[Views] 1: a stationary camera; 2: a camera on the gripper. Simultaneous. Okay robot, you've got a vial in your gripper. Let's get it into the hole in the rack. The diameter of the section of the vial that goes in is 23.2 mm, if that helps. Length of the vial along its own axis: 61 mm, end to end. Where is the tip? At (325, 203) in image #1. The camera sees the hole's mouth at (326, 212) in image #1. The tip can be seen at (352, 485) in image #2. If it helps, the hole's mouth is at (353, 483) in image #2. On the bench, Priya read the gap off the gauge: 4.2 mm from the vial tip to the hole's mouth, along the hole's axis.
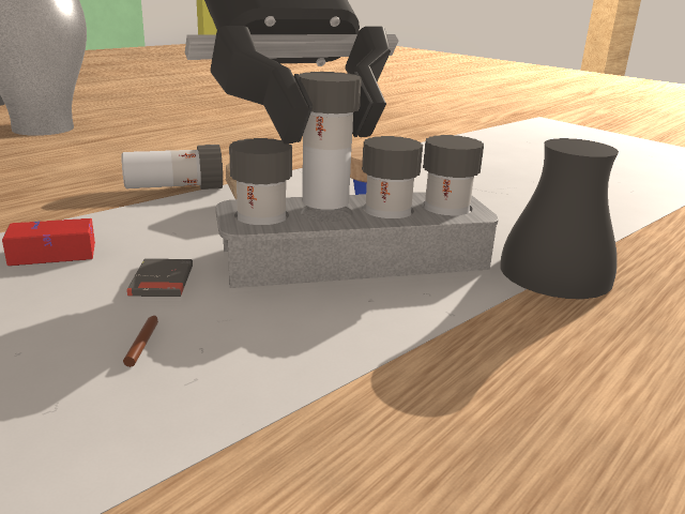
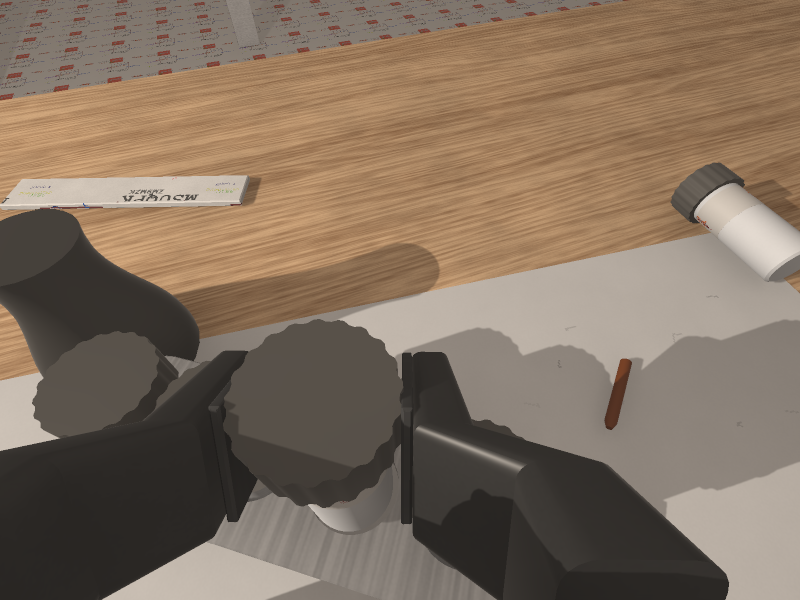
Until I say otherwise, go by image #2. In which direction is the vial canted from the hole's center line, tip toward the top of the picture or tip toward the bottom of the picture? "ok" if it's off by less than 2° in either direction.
ok
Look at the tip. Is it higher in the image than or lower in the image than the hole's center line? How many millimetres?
Lower, 1.4 mm
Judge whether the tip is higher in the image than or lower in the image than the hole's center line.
Lower
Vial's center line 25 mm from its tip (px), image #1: (327, 153)
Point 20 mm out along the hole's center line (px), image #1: (327, 173)
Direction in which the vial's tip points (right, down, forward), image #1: [-0.04, 0.91, 0.41]
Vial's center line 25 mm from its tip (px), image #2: (341, 458)
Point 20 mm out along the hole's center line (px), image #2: (346, 463)
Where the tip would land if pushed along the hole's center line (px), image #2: (353, 488)
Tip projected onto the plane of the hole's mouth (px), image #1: (325, 211)
